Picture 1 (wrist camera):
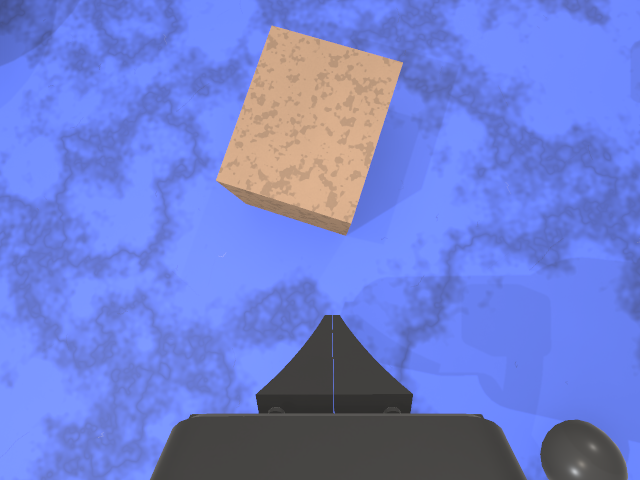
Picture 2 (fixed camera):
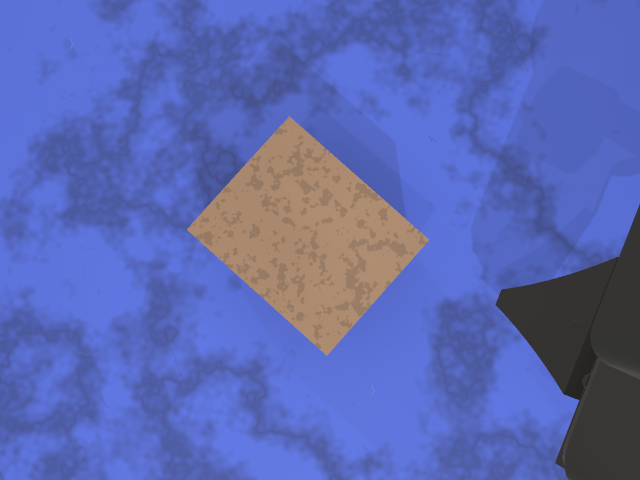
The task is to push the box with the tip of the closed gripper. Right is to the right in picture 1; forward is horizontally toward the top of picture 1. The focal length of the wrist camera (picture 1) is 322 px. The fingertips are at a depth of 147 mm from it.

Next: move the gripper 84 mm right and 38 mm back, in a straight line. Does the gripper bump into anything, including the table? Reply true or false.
false

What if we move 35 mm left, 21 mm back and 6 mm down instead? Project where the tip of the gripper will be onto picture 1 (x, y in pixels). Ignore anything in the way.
(257, 368)

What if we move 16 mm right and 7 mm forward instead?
(368, 311)

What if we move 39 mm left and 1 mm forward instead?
(246, 323)
